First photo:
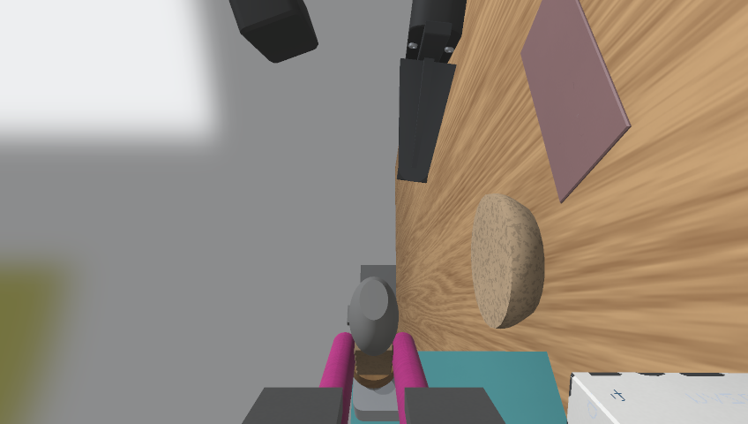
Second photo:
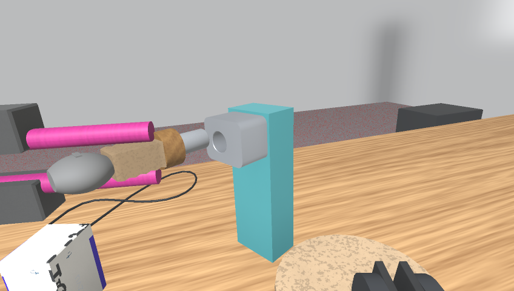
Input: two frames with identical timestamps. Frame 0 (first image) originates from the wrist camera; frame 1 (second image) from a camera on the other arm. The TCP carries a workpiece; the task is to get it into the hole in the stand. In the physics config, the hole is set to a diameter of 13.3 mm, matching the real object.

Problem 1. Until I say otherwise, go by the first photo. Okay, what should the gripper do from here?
Shift the workpiece 4.5 mm right and 2.0 mm away from the camera. Then guide it straight in.
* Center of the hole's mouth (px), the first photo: (383, 379)
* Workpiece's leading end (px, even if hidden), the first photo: (373, 377)
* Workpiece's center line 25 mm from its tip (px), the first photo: (373, 357)
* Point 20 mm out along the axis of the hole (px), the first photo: (384, 365)
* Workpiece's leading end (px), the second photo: (203, 138)
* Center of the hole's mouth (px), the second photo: (219, 142)
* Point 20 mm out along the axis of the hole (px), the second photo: (191, 150)
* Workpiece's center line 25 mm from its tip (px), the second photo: (164, 149)
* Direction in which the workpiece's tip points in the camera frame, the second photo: [0.69, -0.26, 0.68]
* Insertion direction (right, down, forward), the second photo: [0.69, -0.26, 0.68]
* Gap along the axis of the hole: 9.6 mm
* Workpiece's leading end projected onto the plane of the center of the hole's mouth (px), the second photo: (216, 134)
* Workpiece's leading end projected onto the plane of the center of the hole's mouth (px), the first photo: (373, 383)
